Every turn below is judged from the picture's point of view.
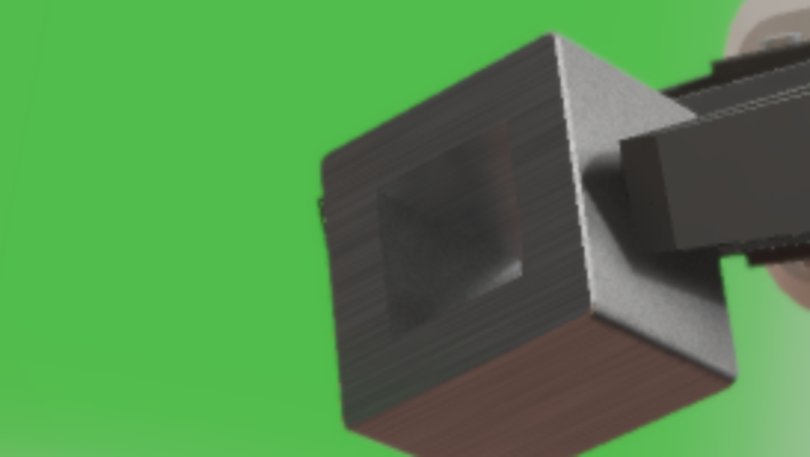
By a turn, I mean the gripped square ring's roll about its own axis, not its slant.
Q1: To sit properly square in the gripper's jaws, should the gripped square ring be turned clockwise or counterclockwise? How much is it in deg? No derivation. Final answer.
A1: Clockwise, 16 degrees
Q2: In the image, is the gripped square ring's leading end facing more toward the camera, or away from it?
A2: Toward
